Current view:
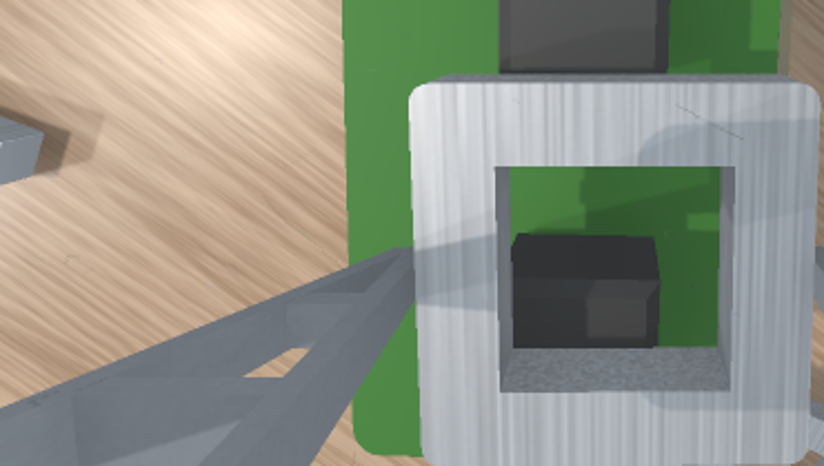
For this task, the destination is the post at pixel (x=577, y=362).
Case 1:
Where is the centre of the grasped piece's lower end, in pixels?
[615, 249]
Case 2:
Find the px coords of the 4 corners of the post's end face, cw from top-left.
[509, 296], [646, 299], [642, 426], [508, 424]
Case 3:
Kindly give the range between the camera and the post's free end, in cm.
10.5 cm
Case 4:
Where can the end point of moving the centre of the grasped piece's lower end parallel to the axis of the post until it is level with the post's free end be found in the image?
[615, 242]
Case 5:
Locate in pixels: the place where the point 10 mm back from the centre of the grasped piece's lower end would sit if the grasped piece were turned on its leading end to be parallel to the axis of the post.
[614, 279]
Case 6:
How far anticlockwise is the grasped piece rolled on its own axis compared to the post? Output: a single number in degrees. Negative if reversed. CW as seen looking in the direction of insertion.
1
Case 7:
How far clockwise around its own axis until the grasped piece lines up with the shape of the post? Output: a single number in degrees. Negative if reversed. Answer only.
1
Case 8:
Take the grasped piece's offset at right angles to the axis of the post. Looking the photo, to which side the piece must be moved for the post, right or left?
Left
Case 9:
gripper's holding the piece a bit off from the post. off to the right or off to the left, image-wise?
to the right
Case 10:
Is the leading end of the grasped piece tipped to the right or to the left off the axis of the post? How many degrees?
0°
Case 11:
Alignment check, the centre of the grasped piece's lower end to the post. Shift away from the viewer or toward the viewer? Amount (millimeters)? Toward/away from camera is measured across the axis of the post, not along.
away, 18.3 mm
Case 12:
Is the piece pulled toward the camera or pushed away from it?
pulled
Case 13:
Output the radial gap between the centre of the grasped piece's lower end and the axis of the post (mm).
18.8 mm
